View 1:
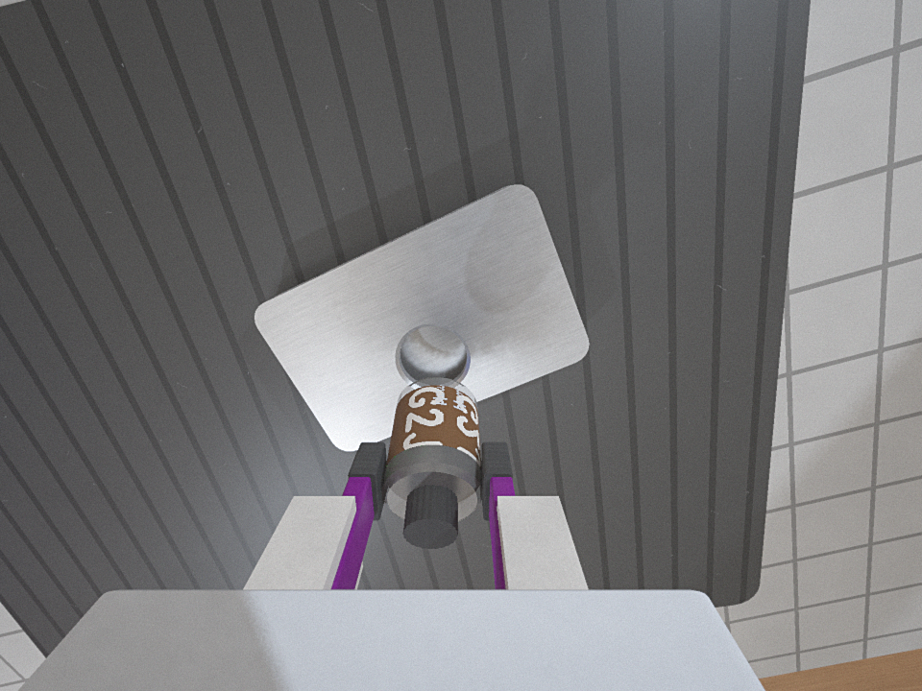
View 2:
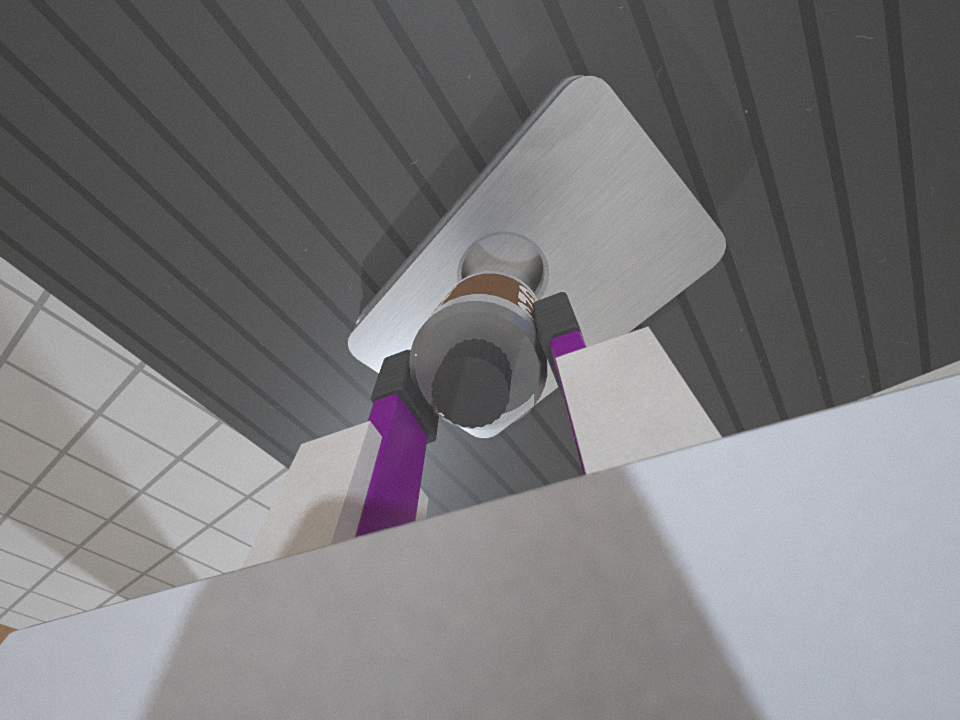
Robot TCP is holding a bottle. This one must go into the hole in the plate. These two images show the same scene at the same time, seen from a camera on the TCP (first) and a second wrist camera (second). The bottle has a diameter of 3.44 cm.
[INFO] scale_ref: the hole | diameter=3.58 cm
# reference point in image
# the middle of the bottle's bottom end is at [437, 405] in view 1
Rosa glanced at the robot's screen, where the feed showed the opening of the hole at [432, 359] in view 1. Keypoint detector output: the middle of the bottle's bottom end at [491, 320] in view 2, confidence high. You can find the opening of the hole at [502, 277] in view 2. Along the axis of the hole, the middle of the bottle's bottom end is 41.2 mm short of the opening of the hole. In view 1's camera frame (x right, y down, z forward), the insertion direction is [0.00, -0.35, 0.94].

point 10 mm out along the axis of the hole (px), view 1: [431, 367]
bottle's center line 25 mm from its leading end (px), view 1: [434, 450]
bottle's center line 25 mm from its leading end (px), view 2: [484, 343]
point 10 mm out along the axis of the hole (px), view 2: [504, 287]
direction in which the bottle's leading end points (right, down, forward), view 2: [0.11, -0.36, 0.93]
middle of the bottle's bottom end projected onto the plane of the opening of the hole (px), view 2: [489, 273]
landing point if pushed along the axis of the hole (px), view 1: [441, 367]
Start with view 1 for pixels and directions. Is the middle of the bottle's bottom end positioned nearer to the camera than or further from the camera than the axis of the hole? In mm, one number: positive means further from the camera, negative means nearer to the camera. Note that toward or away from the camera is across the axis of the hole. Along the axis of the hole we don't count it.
3.4
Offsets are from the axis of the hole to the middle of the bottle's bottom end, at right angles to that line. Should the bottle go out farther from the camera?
No
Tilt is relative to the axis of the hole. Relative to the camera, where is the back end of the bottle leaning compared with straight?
Away from the camera
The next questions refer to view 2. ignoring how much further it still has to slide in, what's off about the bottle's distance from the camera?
it's too close
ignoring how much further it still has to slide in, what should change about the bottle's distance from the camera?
make it farther
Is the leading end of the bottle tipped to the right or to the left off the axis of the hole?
right
